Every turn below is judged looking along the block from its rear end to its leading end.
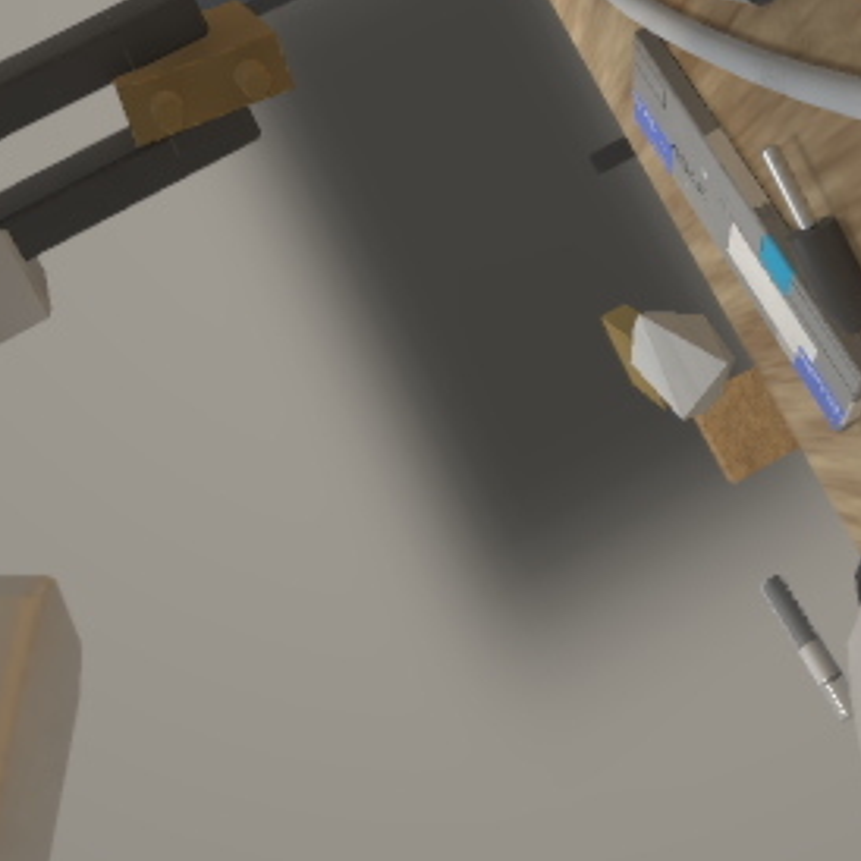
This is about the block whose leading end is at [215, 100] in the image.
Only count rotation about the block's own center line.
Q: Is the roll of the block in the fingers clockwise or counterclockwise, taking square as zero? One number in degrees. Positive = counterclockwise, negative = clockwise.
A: 7.1
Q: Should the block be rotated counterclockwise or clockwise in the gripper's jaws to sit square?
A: Clockwise
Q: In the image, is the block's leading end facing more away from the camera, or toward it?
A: Toward
